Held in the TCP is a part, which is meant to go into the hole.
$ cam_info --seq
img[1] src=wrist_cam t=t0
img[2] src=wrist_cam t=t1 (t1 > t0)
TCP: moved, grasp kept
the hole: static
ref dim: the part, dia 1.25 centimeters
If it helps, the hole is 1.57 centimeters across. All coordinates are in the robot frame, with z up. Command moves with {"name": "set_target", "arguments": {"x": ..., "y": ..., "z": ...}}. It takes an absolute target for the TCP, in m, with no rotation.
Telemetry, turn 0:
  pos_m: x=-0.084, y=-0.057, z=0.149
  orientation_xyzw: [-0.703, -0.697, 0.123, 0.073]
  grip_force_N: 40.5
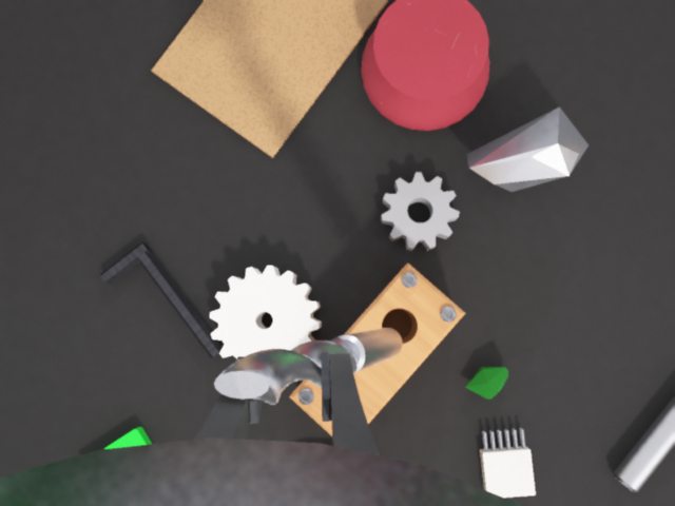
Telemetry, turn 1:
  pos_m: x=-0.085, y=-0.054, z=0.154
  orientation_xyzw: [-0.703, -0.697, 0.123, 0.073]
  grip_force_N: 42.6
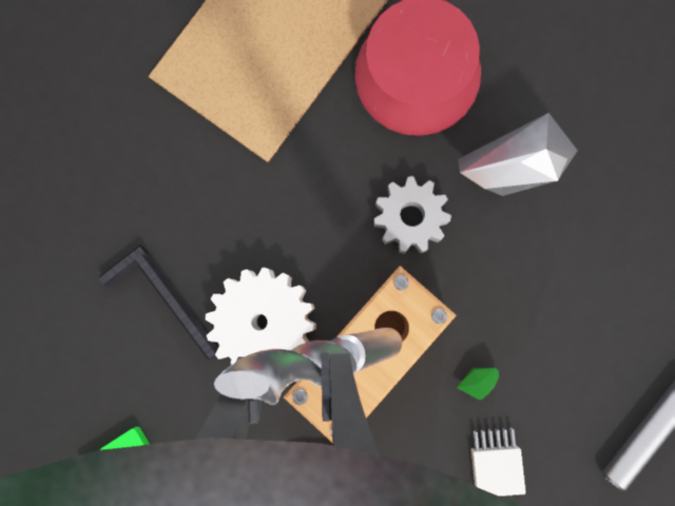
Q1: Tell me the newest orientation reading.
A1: [-0.703, -0.697, 0.123, 0.073]
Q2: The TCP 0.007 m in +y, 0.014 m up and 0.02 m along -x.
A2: {"name": "set_target", "arguments": {"x": -0.105, "y": -0.047, "z": 0.168}}
